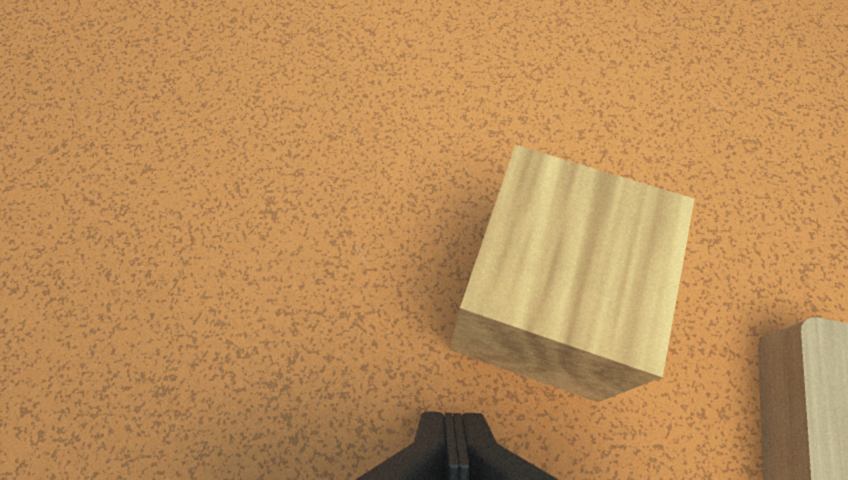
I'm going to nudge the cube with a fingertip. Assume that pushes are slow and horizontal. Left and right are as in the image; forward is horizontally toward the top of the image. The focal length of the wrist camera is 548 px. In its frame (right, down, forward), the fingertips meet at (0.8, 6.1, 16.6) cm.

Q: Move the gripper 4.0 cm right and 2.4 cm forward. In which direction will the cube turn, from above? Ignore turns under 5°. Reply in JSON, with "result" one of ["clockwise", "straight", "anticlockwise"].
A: {"result": "anticlockwise"}
